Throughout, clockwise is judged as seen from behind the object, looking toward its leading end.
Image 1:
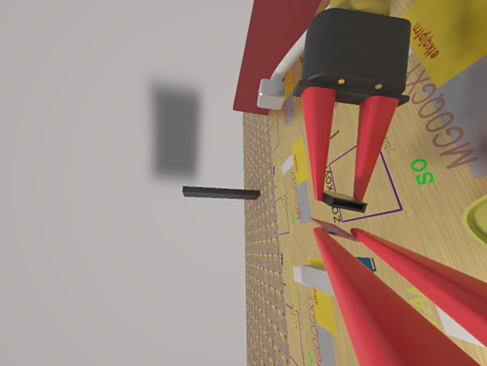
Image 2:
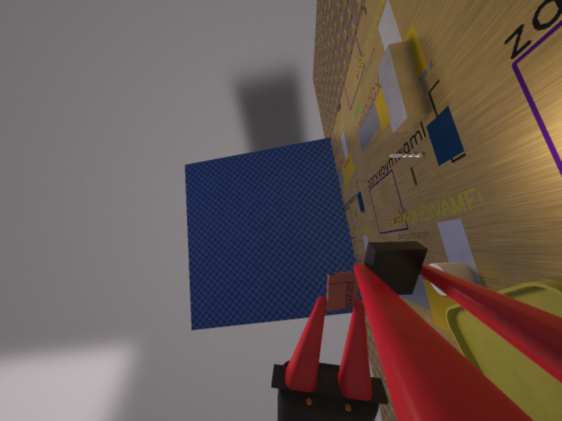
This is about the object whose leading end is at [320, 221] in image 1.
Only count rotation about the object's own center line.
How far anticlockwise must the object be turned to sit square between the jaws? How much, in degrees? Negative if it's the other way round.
+15.9
